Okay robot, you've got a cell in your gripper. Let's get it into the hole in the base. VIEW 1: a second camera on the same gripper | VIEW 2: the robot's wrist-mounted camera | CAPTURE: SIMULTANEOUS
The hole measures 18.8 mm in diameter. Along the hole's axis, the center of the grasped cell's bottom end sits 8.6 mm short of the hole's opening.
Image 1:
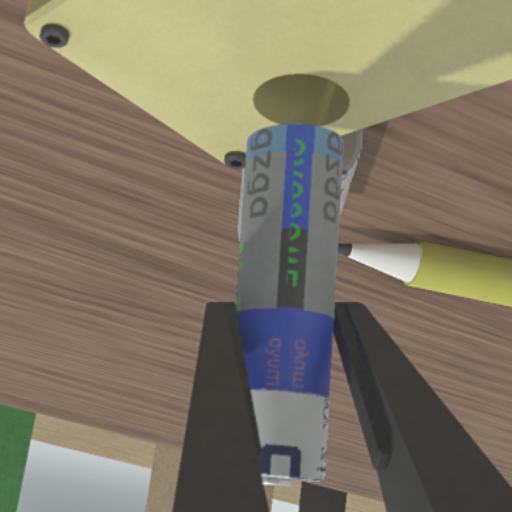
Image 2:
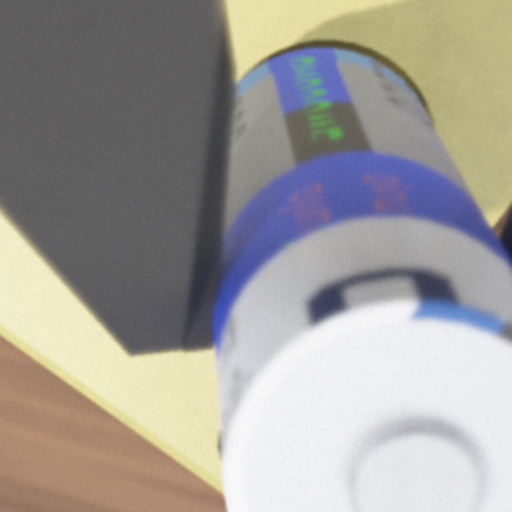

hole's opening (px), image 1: [300, 102]
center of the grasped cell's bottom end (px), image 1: [294, 140]
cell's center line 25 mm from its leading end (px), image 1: [287, 266]
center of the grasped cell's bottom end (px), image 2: [317, 158]
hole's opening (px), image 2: [323, 150]
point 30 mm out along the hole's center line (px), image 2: [311, 186]
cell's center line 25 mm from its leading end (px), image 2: [343, 247]
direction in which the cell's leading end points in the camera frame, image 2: [0.13, -0.31, 0.94]
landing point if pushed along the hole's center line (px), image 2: [320, 150]
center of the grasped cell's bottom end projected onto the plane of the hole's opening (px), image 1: [299, 101]
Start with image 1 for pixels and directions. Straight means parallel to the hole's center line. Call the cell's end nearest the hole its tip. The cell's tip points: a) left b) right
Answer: a
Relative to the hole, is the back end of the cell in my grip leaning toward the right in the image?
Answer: Yes
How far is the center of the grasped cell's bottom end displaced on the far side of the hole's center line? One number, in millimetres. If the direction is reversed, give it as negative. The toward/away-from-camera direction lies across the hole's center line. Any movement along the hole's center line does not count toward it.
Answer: -0.1
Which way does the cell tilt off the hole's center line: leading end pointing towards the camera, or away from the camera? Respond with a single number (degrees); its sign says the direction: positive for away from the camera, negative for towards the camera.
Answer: -10
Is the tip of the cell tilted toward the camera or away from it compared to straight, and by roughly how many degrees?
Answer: Toward the camera, 10°
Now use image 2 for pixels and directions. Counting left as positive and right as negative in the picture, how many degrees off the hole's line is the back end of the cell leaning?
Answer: -6°
